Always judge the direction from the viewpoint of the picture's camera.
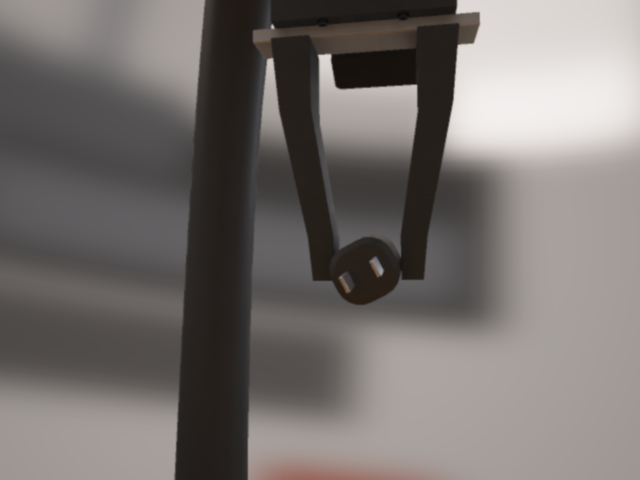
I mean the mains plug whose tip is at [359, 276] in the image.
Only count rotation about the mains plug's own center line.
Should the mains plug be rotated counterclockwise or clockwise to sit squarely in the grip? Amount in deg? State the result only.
27° clockwise
